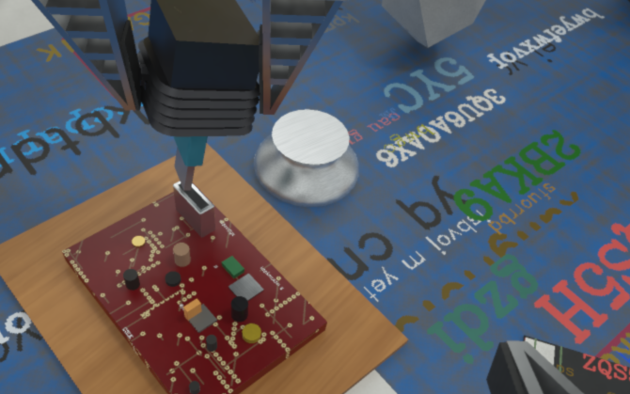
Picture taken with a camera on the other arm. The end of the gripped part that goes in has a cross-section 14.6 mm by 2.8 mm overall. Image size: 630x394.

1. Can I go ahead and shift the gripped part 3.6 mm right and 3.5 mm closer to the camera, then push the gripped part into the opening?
No. Swing the gripped part's top 11° left and 8° closer to the camera, pivoting on its tip. Roll it 20° counterclockwise, as seen from its top. Then make that move, and slide it straight in.
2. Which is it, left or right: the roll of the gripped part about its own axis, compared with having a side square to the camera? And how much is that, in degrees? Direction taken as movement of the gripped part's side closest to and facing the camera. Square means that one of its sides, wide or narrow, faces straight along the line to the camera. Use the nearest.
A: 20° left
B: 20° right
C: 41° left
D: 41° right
B
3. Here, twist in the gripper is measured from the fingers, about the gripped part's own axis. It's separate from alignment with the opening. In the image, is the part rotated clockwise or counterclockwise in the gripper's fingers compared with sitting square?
counterclockwise
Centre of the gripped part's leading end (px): x=182, y=178
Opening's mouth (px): x=193, y=194
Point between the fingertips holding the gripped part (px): x=201, y=102
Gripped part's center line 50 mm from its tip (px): x=201, y=59
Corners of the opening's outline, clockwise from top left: x=177, y=184, x=185, y=180, x=209, y=205, x=201, y=209
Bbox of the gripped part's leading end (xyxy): [174, 167, 190, 190]
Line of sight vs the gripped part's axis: 51°
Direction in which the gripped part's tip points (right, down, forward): [-0.25, 0.67, 0.70]
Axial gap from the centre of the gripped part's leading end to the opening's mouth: 5.8 mm
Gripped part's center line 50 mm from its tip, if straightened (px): x=170, y=69
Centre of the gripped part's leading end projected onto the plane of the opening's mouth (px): x=183, y=188
